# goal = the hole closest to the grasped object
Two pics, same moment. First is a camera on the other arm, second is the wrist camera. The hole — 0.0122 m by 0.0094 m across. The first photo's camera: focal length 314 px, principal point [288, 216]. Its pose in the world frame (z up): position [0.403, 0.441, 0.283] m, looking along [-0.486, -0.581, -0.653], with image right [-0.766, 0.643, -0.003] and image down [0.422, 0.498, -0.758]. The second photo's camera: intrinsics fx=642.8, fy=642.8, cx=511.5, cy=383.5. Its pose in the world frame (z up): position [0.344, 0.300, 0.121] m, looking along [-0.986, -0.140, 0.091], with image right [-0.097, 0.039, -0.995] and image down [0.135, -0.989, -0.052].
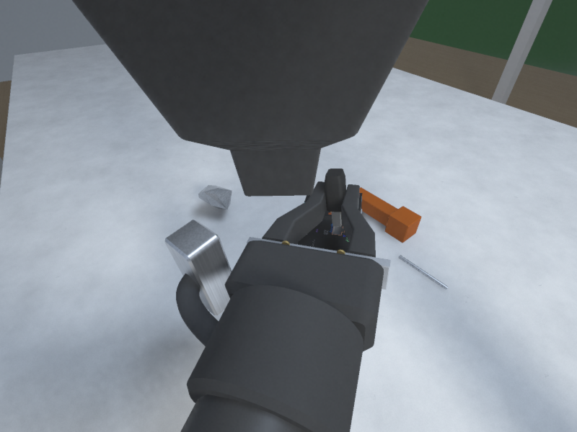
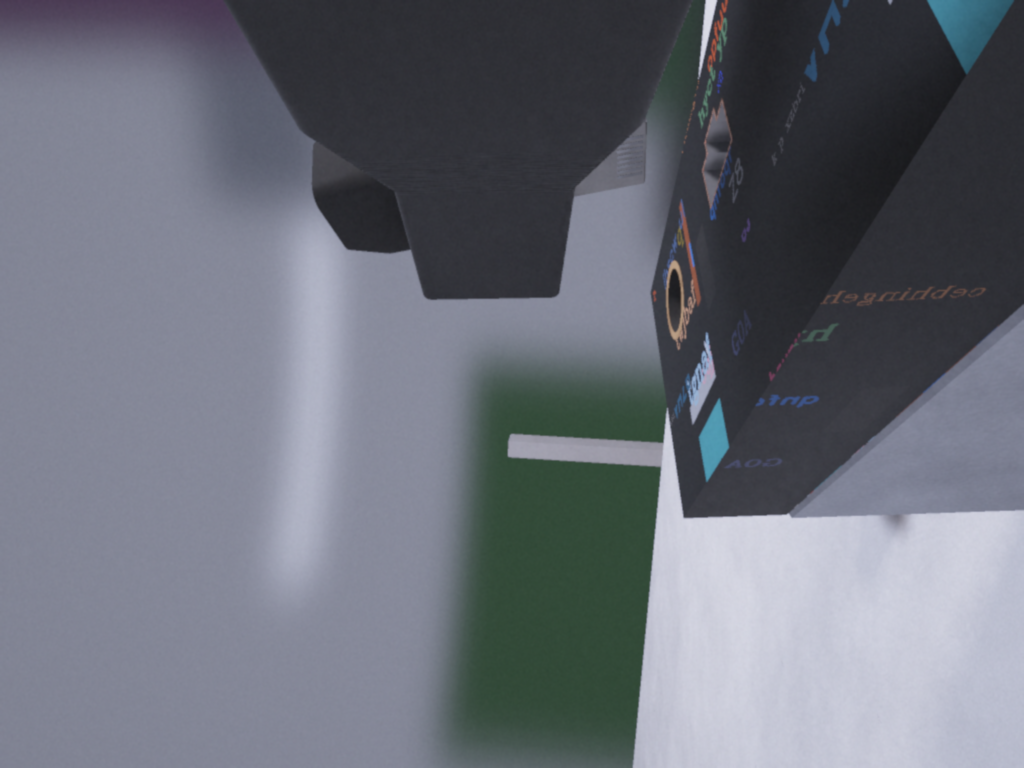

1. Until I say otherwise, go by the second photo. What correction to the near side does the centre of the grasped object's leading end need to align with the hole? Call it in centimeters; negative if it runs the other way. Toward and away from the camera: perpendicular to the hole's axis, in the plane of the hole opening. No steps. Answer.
-0.2
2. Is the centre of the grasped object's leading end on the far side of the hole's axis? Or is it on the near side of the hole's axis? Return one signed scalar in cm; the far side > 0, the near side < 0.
-0.2
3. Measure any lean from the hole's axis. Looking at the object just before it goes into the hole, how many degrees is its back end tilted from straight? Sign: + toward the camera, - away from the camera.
-2°
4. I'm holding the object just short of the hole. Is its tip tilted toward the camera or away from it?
Toward the camera.
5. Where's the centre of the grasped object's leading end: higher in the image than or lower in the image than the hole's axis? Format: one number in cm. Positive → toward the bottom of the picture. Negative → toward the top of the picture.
-0.3
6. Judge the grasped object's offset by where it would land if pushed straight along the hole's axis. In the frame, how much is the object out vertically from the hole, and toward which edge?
3 mm, toward the top edge
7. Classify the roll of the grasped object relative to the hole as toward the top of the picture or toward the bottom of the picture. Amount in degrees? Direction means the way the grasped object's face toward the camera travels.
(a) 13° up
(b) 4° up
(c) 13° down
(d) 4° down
d
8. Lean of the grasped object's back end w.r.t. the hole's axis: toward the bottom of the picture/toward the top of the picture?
Down
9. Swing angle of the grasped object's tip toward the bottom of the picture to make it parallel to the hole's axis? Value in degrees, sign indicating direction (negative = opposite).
8
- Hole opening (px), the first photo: [337, 229]
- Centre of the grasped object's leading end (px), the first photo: [338, 222]
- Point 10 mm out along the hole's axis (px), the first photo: [337, 220]
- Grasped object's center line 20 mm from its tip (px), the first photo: [336, 201]
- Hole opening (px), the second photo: [716, 156]
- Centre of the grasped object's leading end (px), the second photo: [641, 135]
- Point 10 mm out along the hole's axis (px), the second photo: [644, 160]
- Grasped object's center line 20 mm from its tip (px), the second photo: [499, 164]
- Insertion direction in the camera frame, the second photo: [1.00, -0.04, -0.04]
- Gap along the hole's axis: 1.1 cm
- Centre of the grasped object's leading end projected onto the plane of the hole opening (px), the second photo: [720, 131]
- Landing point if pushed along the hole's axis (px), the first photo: [338, 232]
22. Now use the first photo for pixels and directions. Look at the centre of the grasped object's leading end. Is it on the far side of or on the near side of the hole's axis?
Near side
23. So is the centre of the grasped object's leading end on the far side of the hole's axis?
No
